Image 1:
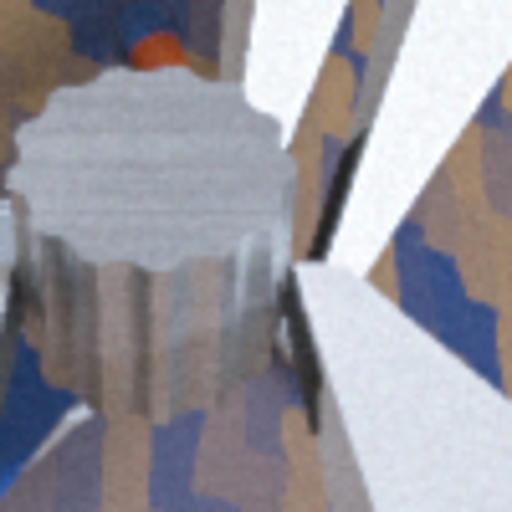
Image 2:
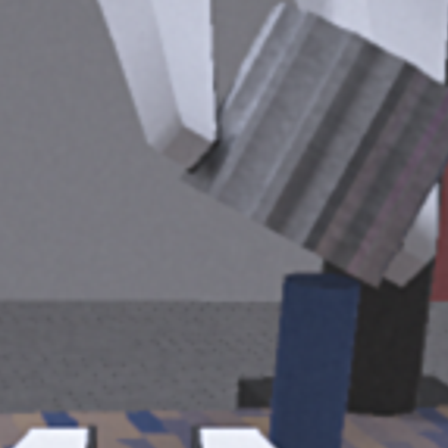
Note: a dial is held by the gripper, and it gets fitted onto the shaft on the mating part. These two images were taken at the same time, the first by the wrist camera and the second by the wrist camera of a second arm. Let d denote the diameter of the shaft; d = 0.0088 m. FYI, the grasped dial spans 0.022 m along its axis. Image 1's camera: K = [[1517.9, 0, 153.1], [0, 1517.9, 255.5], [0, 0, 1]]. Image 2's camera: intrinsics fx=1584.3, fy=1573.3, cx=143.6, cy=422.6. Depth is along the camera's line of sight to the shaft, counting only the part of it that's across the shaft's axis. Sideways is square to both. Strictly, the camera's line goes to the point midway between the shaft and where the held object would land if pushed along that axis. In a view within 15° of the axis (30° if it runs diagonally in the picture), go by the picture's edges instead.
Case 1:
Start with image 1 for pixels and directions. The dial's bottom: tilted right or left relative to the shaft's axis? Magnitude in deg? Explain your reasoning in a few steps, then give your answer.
Bottom at (152, 317)
20 mm back along its center line: (152, 176)
If it were straight, that would be at (249, 194)
The difference has a component of 88.2 px left
At about 11.2 px/mm, that's 88.2 / 11.2 = 7.9 mm
Its tail end leans asin(7.9 / 20) = 23° that way, so its bottom points right
Answer: 23° right
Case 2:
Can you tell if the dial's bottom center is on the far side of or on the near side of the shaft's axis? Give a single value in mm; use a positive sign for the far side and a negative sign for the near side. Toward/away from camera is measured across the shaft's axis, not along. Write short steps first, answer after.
Image 1: bottom at (152, 317), shaft at (71, 337)
Image 2: bottom at (278, 234), shaft at (321, 280)
Let g be the gap along the axis, d the offset away from image 1's camera, and s the offset to the right in image 1
s ≈ 5.2 mm
In image 1 it looks 6.3 mm out along the axis: 0.67 g + 0.74 d - 0.02 s = 6.3
In image 2 it looks 4.8 mm out along the axis: 0.98 g - 0.21 d + 0.01 s = 4.8
Solving: g = 5.6 mm, d = 3.6 mm
Answer: 3.6
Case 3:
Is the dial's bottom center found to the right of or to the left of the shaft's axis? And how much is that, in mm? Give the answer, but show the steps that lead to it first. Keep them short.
Bottom at (152, 317), shaft at (71, 337)
Gap along the axis ≈ 5.6 mm
Pushed straight on, it lands at (128, 348)
Its miss has a component of 51.7 px right
Scale that way ≈ 9.95 px/mm
Offset = 51.7 / 9.95 = 5.2 mm
Answer: 5.2 mm right
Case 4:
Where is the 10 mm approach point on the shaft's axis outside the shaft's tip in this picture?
(113, 280)
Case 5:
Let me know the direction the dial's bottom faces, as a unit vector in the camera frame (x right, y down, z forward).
[0.00, 0.66, 0.75]
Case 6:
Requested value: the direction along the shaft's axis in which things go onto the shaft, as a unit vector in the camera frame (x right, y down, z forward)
[-0.44, 0.58, 0.69]
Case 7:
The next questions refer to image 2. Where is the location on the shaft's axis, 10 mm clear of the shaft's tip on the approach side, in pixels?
(330, 194)
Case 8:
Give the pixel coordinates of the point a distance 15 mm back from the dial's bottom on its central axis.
(344, 115)
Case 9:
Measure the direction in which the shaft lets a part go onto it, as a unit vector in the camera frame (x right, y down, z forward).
[-0.07, 0.95, 0.30]
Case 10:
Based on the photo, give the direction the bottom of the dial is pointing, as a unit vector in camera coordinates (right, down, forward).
[-0.48, 0.87, 0.14]
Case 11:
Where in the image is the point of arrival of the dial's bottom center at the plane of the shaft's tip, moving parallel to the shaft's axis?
(274, 282)
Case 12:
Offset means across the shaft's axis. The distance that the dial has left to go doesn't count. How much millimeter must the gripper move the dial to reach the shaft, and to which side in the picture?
5.4 mm to the right
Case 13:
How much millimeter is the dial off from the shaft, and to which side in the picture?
5.4 mm to the left
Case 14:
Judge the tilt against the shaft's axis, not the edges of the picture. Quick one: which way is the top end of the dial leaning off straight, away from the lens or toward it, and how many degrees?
Away from the lens, 11°
